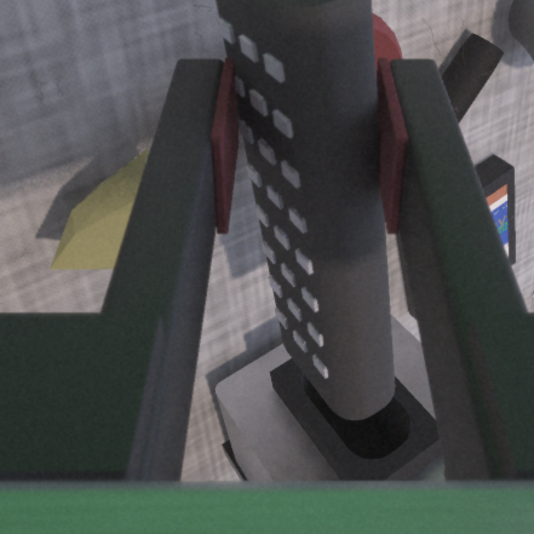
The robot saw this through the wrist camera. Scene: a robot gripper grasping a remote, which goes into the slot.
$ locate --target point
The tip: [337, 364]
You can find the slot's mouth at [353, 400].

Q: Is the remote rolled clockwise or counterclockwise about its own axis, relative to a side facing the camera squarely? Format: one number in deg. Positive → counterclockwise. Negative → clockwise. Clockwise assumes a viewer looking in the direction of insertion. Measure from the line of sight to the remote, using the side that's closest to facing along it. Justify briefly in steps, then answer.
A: Across its tip, its midline runs from [312, 379] to [361, 349]
Square to the camera, that would run from [307, 367] to [366, 360]
So it's rolled about 28° counterclockwise
=> 28
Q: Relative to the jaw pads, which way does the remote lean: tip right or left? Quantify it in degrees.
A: Right, 7 deg
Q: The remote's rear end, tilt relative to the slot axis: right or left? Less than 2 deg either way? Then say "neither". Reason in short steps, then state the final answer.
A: Tip at [337, 364]
50 mm back along its center line: [319, 228]
If it were straight, that would be at [319, 228]
The difference has a component of 0.0 px right
At about 4.4 px/mm, that's 0.0 / 4.4 = 0.0 mm
Its rear end leans asin(0.0 / 50) = 0° that way
=> neither
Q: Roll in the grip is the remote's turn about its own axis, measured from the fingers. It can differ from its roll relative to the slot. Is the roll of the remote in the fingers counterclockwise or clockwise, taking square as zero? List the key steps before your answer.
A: Across its tip, its midline runs from [312, 379] to [361, 349]
Square in the fingers, that would run from [307, 366] to [366, 361]
So it's rolled about 32° counterclockwise
=> Counterclockwise
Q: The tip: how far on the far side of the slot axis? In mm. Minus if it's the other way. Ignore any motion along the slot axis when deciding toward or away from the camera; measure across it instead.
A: -5.9
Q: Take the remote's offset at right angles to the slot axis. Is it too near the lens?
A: Yes
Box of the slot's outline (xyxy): [301, 350, 410, 458]
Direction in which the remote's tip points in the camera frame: [0.11, 0.81, 0.57]
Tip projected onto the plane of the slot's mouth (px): [344, 420]
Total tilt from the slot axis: 0 deg
